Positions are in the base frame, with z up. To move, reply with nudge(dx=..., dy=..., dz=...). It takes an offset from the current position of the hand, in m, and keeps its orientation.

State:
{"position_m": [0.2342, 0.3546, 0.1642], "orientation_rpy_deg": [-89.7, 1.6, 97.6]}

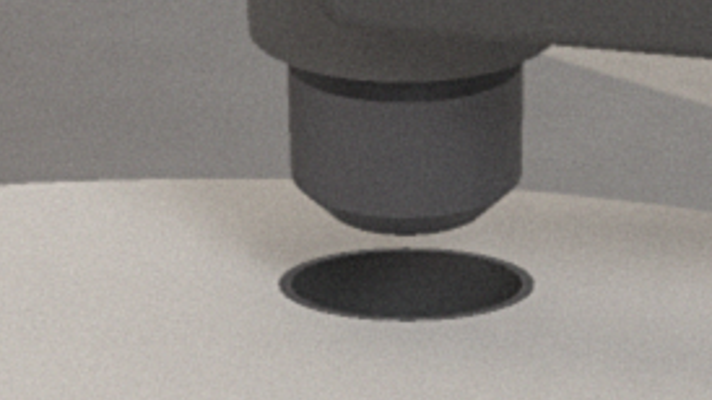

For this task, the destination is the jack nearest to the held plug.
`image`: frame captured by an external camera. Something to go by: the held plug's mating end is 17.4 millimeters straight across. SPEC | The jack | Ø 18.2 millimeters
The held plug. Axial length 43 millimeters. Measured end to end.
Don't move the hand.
nudge(dx=0.0000, dy=0.0000, dz=0.0000)
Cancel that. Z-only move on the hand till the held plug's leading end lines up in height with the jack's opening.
nudge(dx=0.0000, dy=0.0000, dz=-0.0078)
